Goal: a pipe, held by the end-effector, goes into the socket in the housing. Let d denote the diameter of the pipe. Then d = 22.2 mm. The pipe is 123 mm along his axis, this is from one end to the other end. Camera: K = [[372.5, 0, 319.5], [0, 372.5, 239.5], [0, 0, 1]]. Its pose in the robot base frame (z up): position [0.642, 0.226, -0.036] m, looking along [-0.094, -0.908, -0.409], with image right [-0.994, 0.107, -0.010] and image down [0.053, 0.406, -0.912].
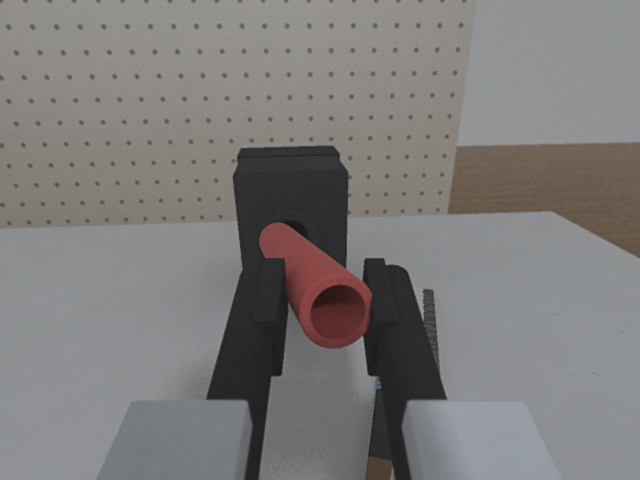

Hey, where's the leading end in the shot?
(278, 241)
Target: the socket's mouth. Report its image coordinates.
(289, 238)
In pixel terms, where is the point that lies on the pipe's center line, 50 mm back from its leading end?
(292, 258)
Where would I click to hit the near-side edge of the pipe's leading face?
(276, 222)
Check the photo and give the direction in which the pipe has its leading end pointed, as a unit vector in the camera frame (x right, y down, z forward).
[-0.25, -0.16, 0.96]
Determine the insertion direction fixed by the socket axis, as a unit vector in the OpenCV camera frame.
[-0.11, -0.41, 0.91]
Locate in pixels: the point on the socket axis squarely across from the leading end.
(290, 249)
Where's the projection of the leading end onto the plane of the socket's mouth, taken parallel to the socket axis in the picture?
(277, 230)
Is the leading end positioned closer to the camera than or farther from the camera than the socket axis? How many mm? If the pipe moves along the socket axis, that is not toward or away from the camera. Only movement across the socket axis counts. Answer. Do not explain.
Closer, 6.1 mm
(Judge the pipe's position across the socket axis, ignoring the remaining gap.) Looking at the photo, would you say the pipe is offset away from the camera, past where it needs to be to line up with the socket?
No
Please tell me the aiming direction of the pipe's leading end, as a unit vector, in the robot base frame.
[0.15, -0.96, -0.24]
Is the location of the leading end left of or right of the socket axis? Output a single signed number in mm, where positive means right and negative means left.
-7.4
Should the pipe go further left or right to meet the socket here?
right
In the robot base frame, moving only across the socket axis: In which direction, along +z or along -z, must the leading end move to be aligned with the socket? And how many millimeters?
-z, 6.1 mm
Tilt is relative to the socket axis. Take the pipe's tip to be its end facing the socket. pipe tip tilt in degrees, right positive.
-8
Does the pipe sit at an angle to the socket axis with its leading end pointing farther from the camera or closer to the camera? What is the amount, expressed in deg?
Farther, 14 degrees
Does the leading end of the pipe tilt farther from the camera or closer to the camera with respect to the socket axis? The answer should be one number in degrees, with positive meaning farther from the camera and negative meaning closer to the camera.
14
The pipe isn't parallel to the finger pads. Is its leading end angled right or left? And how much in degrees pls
Left, 14 degrees
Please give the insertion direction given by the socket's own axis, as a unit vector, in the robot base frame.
[0.00, -1.00, 0.00]
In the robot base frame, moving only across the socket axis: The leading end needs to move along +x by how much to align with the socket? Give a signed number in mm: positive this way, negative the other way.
-7.4
